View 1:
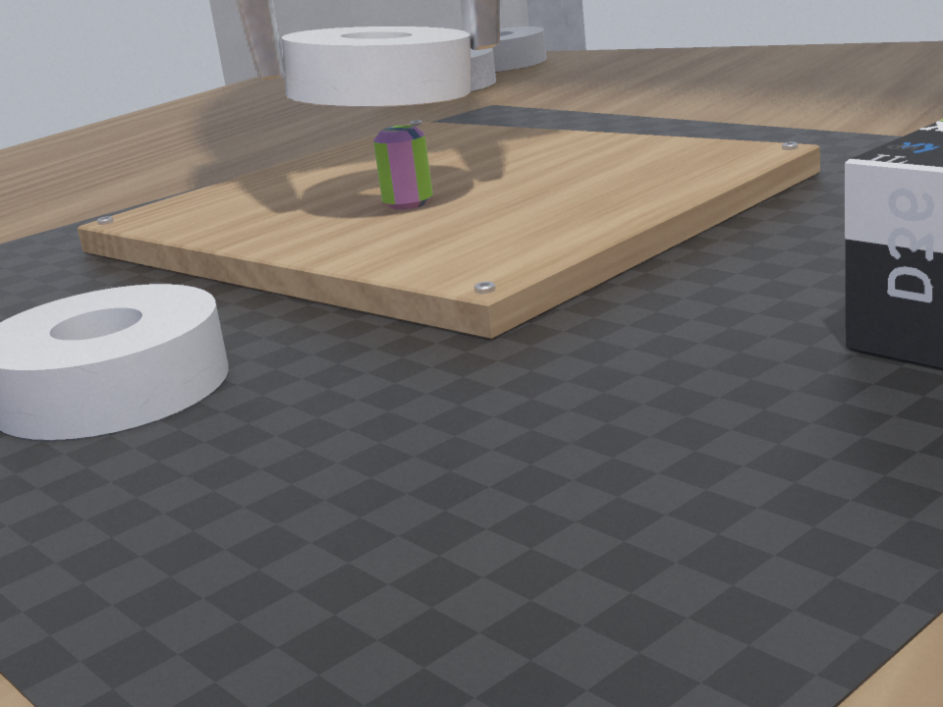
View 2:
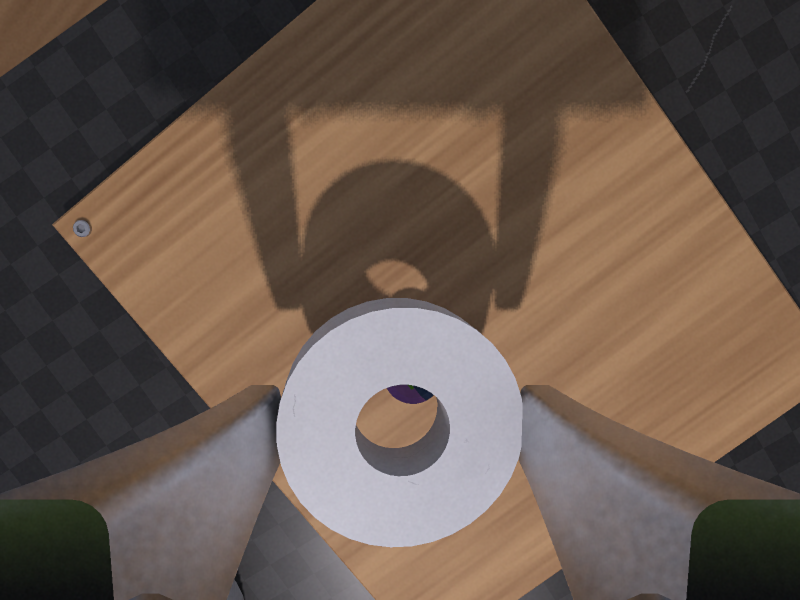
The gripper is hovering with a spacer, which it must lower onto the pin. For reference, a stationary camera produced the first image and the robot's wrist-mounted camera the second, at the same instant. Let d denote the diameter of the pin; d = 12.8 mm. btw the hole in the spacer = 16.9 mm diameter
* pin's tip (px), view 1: (398,129)
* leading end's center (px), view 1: (378,93)
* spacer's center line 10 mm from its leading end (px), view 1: (377,50)
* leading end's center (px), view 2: (395,407)
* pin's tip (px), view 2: (413,378)
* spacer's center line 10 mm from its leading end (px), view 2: (400,424)
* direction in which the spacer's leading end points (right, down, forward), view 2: [-0.11, -0.14, 0.98]
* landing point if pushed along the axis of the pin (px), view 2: (395,393)
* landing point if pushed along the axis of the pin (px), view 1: (384,133)
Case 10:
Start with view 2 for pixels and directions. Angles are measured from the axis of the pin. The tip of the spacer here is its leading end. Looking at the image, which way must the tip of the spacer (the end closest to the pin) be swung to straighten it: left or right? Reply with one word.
right
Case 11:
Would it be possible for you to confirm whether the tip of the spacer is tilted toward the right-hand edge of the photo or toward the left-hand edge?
It is tilted toward the left-hand edge.
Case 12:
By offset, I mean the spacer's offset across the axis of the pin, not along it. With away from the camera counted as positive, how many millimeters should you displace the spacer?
-3 mm
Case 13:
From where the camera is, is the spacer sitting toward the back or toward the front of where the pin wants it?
back
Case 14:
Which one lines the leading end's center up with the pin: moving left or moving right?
right
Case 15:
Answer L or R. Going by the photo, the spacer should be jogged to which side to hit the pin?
R
